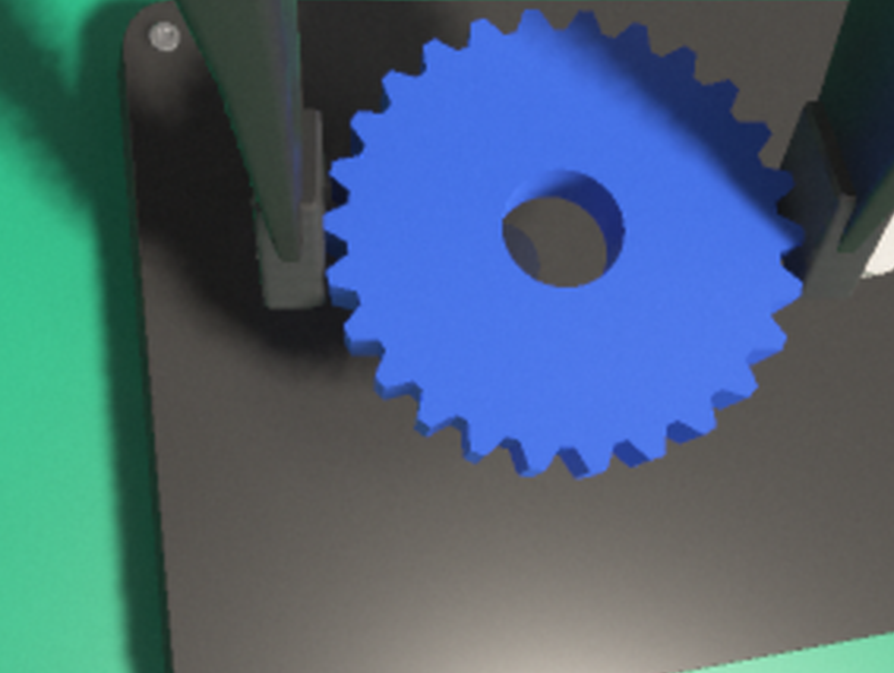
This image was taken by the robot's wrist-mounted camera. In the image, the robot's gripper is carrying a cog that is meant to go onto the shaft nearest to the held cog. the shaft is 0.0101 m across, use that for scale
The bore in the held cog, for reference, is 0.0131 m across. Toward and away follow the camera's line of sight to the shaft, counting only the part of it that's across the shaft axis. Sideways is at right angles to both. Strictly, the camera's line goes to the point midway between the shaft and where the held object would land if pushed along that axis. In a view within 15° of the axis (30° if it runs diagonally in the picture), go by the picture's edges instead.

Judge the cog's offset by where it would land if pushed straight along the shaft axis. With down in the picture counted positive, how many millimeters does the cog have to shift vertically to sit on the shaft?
-1.0 mm
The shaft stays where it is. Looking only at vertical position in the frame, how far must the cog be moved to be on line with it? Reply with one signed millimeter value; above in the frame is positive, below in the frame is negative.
+1.0 mm
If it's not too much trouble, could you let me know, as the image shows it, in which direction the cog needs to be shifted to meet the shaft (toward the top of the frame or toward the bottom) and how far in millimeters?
Toward the top of the frame, 1.0 mm
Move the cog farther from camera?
No
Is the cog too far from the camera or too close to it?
Too far from the camera, by 1.4 mm.
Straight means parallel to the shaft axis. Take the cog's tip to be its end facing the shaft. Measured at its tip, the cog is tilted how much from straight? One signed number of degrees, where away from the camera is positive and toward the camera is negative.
+13°
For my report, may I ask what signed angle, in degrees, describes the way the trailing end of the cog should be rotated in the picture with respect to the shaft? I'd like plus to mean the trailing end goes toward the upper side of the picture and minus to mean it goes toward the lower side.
-10°
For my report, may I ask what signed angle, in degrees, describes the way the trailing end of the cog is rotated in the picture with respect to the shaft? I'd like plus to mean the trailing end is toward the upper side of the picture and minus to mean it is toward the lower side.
+10°
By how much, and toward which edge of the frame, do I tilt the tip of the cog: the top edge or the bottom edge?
10° toward the top edge
